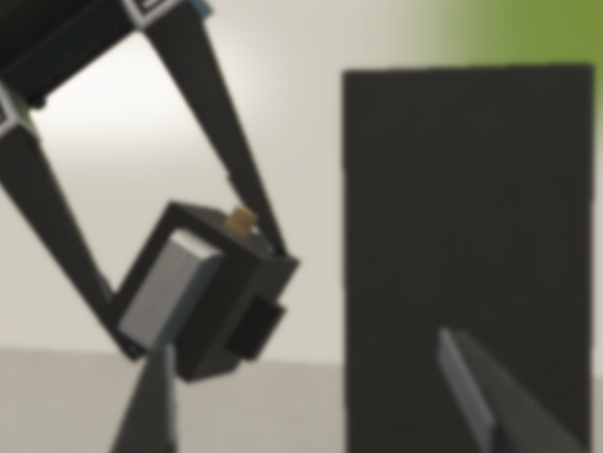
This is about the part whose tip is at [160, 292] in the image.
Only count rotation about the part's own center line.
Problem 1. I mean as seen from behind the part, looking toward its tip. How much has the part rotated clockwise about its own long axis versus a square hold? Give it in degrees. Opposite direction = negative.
+23
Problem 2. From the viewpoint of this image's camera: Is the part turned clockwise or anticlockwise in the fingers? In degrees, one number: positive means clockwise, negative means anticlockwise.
-23
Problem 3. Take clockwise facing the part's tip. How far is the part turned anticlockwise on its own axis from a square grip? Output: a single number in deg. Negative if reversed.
+23
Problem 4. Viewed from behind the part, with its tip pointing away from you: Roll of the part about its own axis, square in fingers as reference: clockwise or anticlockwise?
Clockwise
